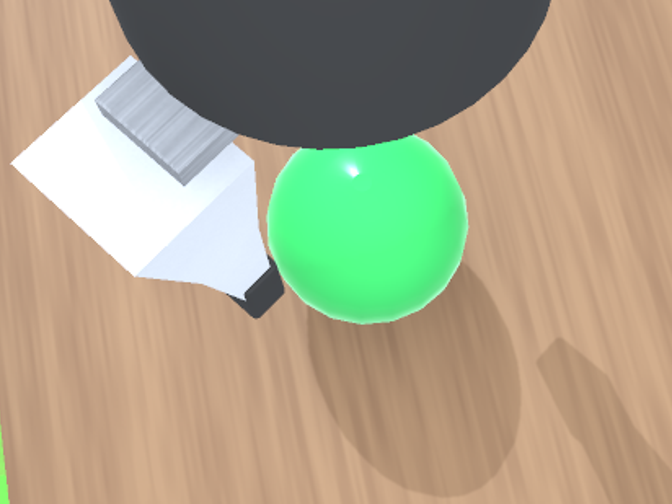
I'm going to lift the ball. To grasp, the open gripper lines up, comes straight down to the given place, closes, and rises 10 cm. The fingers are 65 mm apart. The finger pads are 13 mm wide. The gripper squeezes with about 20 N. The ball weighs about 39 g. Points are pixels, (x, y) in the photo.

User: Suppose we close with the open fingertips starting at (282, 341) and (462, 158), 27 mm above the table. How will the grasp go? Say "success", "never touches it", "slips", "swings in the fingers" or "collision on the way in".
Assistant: success
